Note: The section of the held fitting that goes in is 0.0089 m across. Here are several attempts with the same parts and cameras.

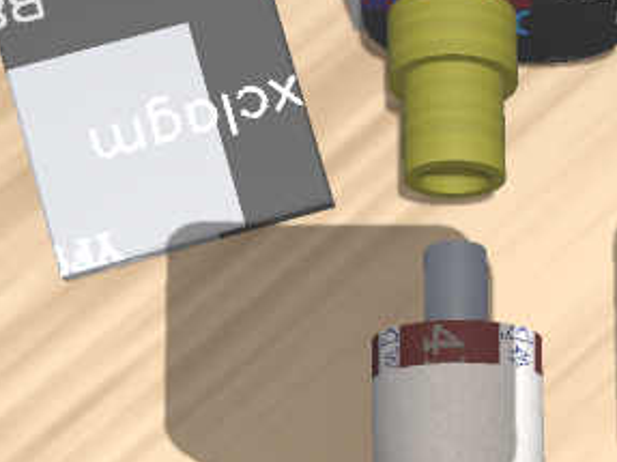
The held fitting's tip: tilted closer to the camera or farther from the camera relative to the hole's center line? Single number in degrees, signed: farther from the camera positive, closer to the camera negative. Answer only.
0

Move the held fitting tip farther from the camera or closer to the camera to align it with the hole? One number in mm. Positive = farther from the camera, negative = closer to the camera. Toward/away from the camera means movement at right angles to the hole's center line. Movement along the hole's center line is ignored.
0.0

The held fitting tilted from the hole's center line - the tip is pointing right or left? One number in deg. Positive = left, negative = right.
0

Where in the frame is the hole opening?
[454, 180]

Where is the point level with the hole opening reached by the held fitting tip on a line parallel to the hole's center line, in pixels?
[454, 180]

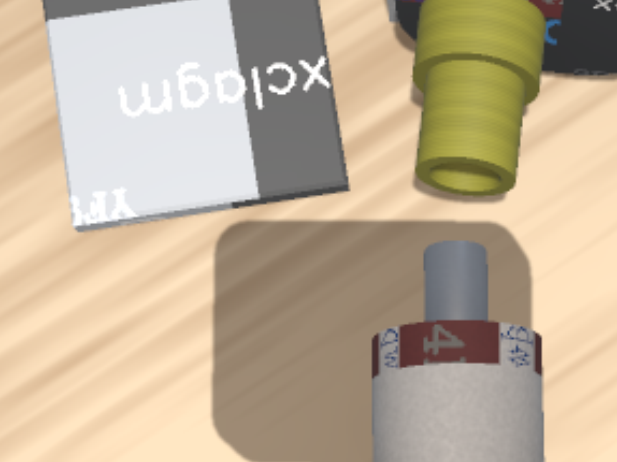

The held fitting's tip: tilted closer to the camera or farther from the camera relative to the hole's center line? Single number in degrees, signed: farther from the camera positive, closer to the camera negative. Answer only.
0

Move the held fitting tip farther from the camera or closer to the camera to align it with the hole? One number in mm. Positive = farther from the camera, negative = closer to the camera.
2.4

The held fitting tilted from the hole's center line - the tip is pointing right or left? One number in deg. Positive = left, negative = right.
7

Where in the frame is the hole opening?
[465, 177]

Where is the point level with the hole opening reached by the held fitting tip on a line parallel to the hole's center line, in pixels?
[464, 170]
